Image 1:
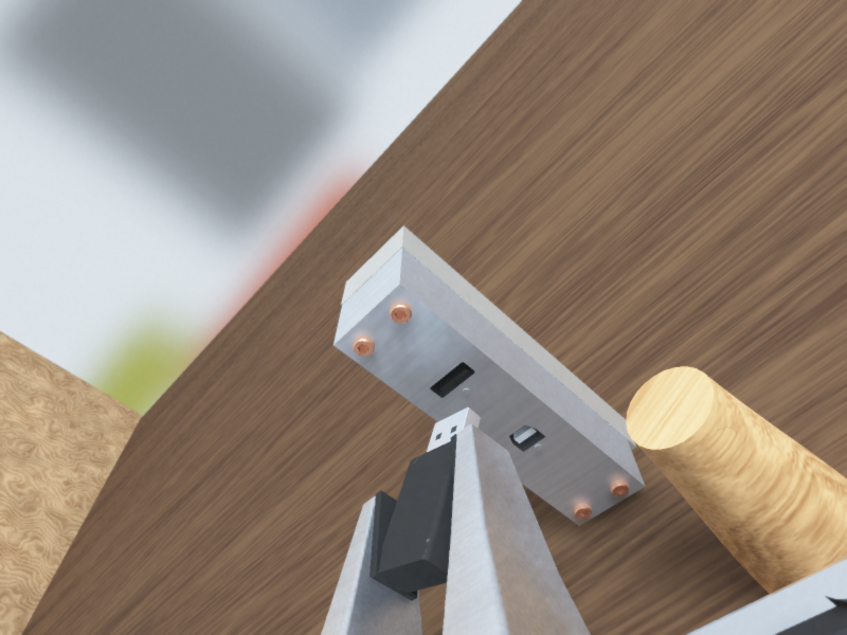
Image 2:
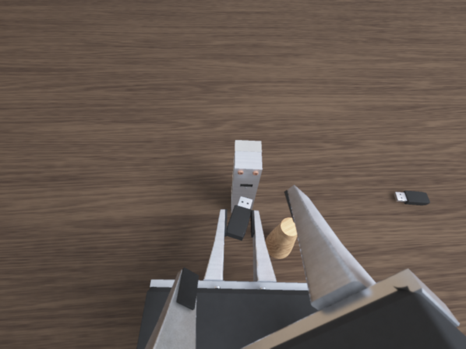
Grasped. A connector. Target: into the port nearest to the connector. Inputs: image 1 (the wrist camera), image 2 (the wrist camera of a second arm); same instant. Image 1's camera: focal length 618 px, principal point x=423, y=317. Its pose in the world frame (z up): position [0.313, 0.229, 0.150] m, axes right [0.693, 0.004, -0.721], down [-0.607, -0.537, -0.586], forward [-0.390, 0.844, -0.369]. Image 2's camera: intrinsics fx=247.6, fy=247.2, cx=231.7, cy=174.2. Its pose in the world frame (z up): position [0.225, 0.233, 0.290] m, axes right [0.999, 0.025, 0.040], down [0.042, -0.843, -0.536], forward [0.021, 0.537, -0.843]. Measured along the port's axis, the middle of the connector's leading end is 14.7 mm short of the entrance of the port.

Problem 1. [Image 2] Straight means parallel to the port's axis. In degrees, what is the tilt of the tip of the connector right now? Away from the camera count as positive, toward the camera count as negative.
+5.9°
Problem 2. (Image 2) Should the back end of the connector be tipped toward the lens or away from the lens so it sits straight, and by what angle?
Away from the lens, 5.9°
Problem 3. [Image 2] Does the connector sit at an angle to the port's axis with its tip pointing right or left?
Right
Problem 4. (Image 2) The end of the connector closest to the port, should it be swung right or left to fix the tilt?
It should be swung left.
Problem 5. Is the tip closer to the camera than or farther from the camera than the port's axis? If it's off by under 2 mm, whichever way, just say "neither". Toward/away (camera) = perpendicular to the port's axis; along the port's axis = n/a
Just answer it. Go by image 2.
neither
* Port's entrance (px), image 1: x=452, y=380
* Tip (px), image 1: x=457, y=420
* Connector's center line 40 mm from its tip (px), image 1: x=415, y=573
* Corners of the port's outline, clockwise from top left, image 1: x=429, y=388, x=462, y=361, x=476, y=372, x=442, y=398
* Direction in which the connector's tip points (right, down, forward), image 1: [0.25, -0.64, 0.73]
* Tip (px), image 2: x=246, y=199
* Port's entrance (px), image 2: x=246, y=185
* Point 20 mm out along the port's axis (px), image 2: x=246, y=203
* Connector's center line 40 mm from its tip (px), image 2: x=234, y=235
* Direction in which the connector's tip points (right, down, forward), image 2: [0.30, -0.76, 0.58]
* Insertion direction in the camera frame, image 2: [0.02, -0.84, 0.54]
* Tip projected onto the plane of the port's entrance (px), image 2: x=246, y=185
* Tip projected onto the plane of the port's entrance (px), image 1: x=455, y=382
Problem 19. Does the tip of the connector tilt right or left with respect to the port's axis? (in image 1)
Right
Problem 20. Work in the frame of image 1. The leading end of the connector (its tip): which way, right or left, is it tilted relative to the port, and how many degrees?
Right, 14.7°
